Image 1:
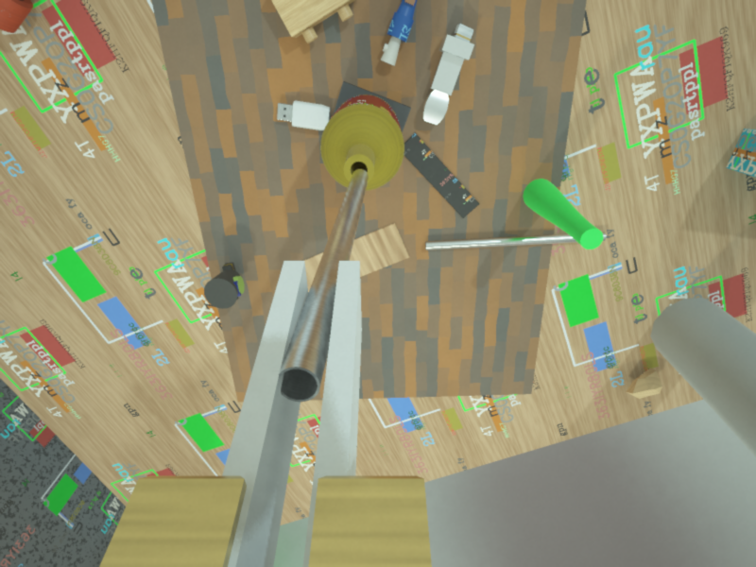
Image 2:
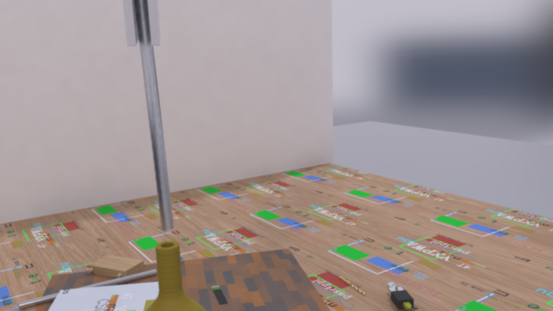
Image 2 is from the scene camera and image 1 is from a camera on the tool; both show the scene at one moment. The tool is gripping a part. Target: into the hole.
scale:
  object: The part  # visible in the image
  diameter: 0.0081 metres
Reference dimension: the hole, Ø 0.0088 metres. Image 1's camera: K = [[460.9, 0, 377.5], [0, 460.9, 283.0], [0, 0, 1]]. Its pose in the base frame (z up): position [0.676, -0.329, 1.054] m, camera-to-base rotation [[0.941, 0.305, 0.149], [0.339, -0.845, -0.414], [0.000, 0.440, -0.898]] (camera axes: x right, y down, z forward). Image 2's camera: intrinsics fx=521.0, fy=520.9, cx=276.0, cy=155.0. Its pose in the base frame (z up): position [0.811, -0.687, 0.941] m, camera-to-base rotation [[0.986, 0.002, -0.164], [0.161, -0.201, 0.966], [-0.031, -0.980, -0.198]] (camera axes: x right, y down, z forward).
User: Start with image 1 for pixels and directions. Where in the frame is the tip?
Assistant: (360, 177)
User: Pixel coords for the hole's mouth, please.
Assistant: (358, 170)
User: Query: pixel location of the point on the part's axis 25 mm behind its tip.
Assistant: (356, 191)
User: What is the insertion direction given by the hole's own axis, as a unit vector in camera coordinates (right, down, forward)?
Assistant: [0.00, -0.44, 0.90]
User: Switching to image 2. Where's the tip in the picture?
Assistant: (167, 228)
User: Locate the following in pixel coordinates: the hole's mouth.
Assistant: (167, 245)
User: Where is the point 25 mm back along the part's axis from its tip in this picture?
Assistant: (163, 191)
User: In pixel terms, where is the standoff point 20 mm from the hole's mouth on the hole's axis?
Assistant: (165, 215)
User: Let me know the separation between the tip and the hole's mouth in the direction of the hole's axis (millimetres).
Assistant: 11.9
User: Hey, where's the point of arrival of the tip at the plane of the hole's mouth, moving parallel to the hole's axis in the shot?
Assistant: (169, 245)
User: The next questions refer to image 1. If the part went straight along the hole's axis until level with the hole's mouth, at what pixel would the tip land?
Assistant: (361, 171)
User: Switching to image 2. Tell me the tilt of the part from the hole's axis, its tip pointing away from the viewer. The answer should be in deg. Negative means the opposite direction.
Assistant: 0
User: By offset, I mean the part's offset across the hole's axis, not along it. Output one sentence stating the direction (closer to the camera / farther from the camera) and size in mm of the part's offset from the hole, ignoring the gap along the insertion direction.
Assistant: The part is 1.0 mm closer to the camera.
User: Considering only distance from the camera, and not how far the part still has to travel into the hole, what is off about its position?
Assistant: It is too close to the camera
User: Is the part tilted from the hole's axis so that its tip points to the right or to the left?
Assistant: Right
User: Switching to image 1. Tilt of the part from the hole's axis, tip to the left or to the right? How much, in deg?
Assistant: 2° right
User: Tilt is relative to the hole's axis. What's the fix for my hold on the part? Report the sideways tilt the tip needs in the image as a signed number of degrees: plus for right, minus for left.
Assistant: -2°
